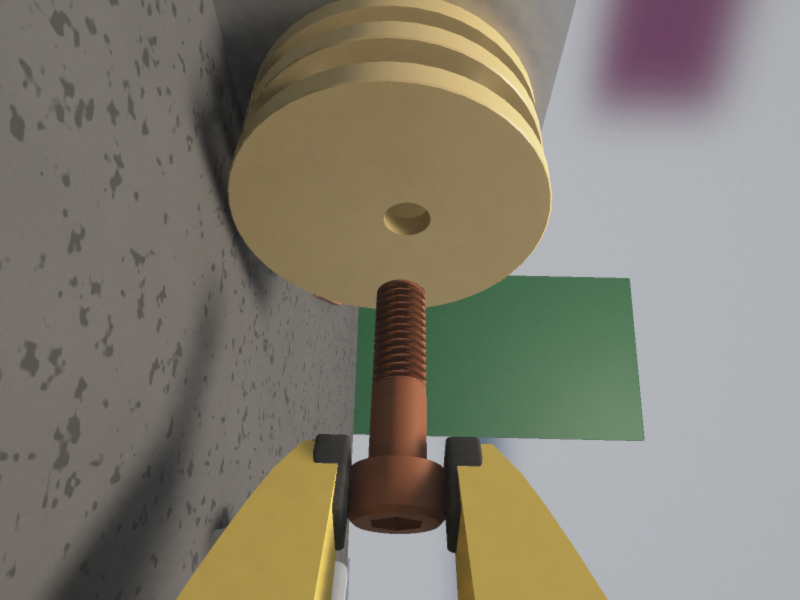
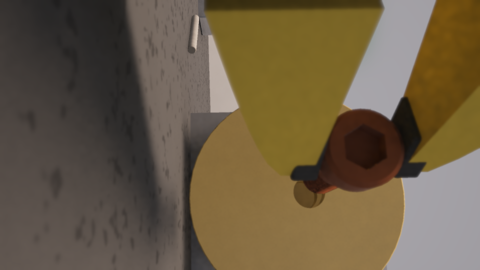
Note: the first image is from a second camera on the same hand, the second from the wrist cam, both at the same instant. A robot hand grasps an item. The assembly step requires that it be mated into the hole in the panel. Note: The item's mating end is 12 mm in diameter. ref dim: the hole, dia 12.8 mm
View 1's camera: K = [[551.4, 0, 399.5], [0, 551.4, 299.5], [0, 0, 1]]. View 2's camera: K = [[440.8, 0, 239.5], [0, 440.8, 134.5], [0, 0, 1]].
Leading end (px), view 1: x=400, y=293
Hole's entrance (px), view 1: x=407, y=219
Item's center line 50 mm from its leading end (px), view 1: x=396, y=509
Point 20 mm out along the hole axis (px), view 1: x=406, y=278
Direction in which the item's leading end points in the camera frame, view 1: [0.02, -0.82, 0.57]
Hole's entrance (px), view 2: x=309, y=192
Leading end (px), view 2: x=318, y=177
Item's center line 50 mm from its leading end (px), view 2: x=361, y=148
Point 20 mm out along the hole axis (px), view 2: x=319, y=186
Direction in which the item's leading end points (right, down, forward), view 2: [-0.03, 0.22, 0.97]
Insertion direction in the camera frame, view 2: [-0.02, 0.22, 0.97]
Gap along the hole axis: 26 mm
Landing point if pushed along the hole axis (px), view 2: x=305, y=185
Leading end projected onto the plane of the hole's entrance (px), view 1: x=402, y=212

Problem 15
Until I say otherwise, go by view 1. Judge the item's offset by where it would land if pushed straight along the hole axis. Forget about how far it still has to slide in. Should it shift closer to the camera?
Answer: No

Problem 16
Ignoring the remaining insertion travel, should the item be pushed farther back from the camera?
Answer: Yes.

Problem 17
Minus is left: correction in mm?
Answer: 1 mm

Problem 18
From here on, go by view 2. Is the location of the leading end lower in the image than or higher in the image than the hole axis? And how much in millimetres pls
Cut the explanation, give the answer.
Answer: Higher, 3 mm

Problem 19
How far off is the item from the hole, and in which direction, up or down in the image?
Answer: 3 mm up
